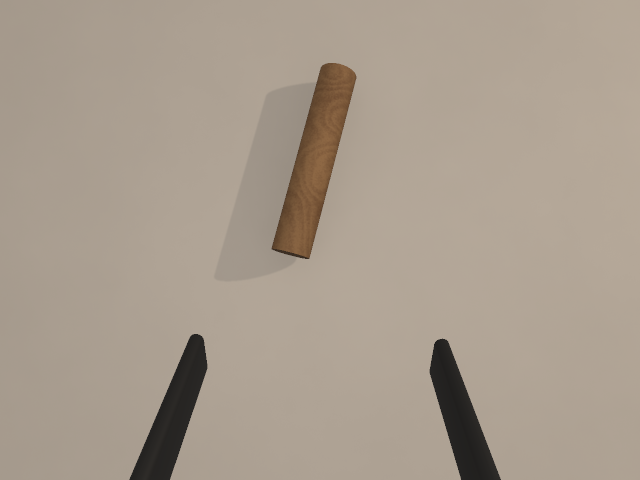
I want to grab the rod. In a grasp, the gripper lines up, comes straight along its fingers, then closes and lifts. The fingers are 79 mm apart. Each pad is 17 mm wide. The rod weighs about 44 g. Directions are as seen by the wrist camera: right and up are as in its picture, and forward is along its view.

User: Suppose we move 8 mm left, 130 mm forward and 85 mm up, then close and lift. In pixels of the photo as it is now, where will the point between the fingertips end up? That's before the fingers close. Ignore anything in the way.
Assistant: (307, 170)

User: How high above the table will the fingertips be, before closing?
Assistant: 28 mm

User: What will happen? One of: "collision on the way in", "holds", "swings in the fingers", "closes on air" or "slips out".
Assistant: slips out

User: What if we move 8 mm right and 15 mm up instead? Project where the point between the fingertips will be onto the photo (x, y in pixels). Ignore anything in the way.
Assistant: (342, 311)
